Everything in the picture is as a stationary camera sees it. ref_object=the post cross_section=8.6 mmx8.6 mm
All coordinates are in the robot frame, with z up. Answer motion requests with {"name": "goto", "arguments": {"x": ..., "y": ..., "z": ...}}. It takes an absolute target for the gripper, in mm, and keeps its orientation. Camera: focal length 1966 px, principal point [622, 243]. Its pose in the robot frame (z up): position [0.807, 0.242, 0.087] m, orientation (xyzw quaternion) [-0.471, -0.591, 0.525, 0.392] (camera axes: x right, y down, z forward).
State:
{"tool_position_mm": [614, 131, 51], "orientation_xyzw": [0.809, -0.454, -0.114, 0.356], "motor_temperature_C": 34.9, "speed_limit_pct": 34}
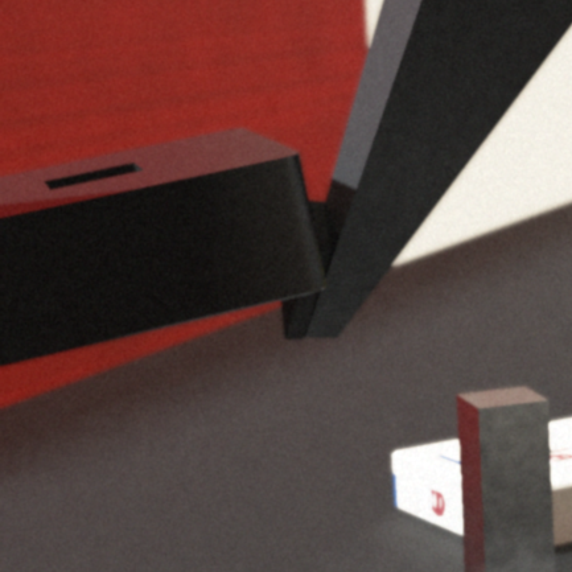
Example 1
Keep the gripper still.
{"name": "goto", "arguments": {"x": 614, "y": 131, "z": 51}}
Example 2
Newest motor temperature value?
34.9 C
